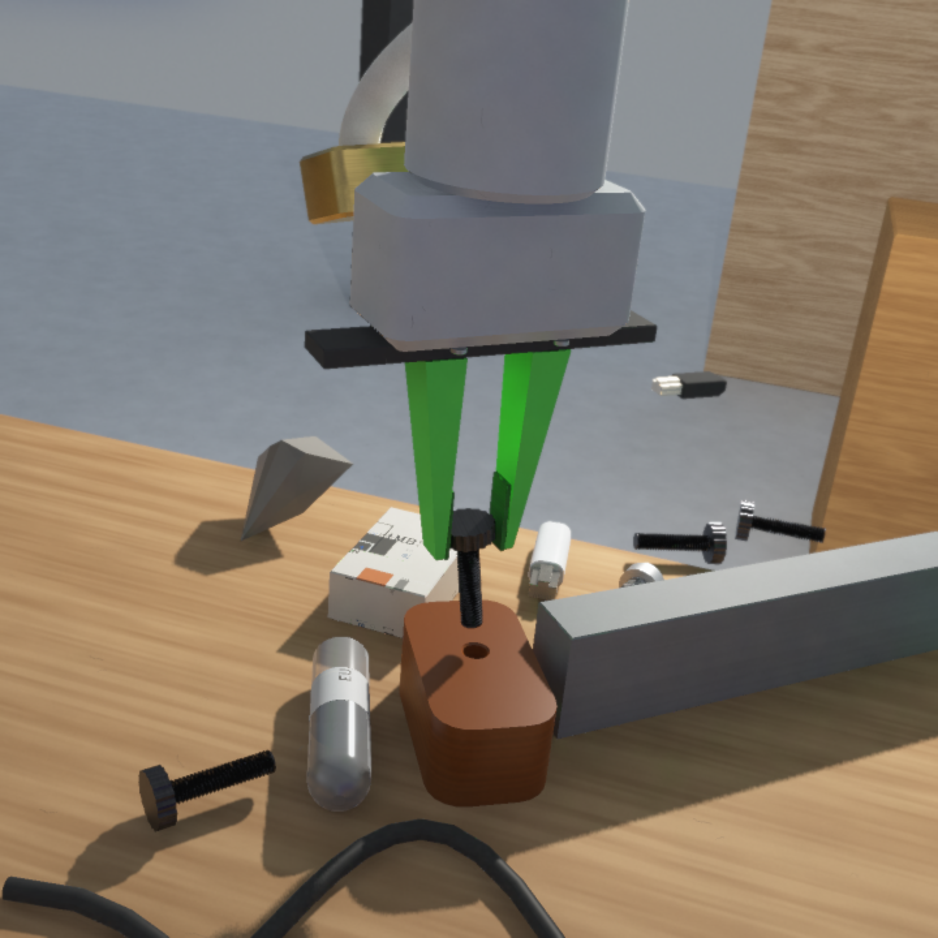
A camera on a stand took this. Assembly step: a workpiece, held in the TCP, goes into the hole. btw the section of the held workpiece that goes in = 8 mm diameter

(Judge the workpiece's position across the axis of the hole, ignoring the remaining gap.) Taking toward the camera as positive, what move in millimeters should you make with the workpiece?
4.3 mm

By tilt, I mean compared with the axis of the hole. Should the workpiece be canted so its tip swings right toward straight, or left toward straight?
Left

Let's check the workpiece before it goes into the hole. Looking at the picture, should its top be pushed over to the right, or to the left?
Right

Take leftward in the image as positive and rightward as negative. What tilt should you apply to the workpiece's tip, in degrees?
7°

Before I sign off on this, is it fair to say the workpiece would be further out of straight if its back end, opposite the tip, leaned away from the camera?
No

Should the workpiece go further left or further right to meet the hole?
right

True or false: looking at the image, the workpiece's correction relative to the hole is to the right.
True

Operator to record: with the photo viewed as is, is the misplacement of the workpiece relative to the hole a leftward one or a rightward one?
Leftward
